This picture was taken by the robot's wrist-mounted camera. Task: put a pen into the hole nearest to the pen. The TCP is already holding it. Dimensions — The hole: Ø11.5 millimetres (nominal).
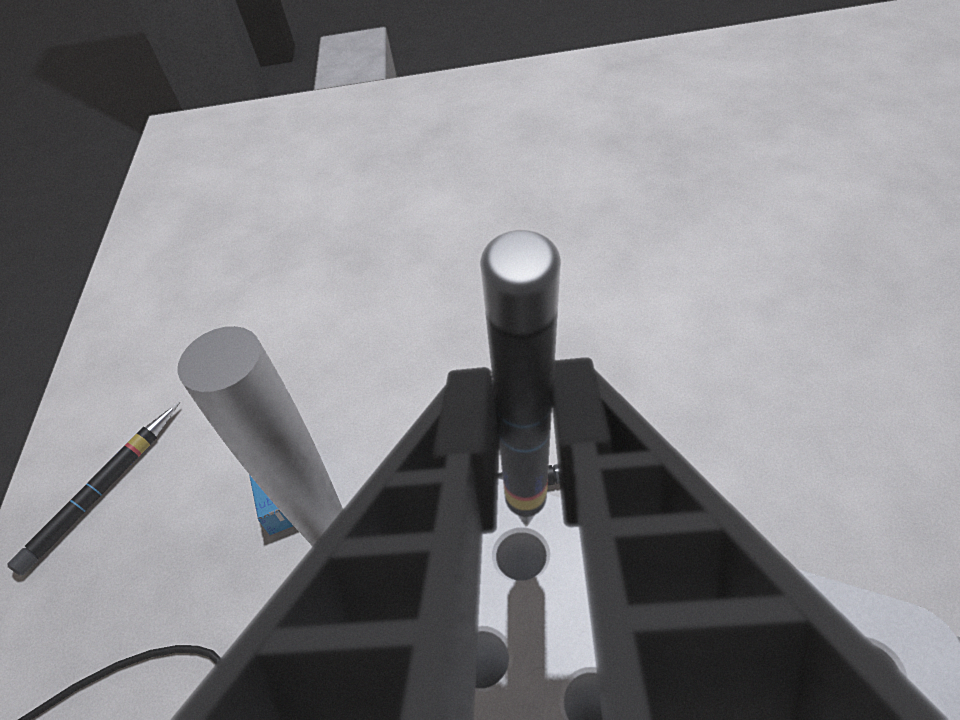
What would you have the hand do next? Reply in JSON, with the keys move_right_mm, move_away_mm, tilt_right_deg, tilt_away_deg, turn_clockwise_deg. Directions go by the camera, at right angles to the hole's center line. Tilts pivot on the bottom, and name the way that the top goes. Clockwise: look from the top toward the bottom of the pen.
{"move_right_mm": -2.2, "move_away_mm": -3.0, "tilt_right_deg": -2, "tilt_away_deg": 10, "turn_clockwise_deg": 0}
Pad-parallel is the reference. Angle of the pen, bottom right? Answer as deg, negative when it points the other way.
-4
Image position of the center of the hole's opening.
(520, 554)
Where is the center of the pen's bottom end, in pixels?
(526, 524)
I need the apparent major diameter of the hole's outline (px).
51 px
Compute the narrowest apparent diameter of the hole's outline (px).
48 px
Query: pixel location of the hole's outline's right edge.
(546, 550)
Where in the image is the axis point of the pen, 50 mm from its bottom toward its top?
(524, 435)
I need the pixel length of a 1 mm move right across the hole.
4.5
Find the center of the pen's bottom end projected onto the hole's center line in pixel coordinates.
(518, 539)
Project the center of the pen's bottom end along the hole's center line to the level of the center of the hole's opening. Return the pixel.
(528, 540)
